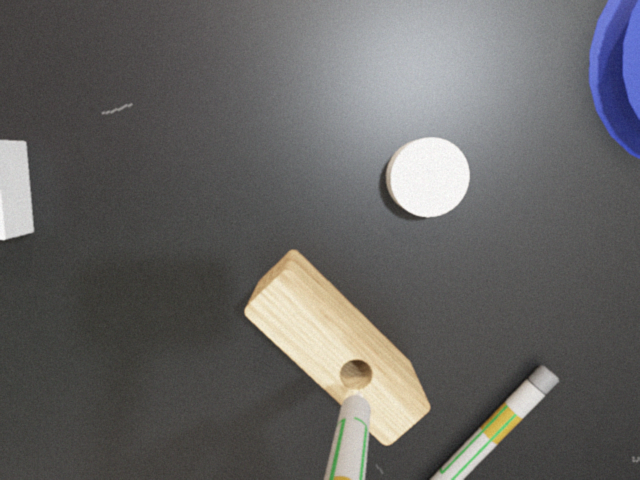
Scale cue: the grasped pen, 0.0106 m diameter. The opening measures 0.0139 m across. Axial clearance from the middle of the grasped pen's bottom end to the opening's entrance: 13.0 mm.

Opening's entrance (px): [356, 375]
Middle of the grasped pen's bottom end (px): [358, 392]
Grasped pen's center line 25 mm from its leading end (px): [353, 424]
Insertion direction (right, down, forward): [0.00, -0.18, 0.98]
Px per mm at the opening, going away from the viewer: 2.2
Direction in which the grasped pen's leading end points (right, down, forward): [0.16, -0.09, 0.98]
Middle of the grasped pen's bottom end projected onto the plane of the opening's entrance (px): [356, 376]
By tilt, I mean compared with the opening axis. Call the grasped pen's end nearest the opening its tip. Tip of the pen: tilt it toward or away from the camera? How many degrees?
Toward, 6.4°
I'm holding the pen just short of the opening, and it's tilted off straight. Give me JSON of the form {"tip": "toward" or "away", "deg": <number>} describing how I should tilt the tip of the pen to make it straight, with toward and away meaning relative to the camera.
{"tip": "toward", "deg": 6.4}
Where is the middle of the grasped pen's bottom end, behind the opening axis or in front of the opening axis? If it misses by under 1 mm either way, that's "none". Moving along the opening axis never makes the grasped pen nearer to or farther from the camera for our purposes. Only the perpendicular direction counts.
none
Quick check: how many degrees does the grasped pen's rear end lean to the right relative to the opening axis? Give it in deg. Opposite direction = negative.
-8.1
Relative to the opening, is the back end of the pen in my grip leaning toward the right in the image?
No
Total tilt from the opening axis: 10.3°
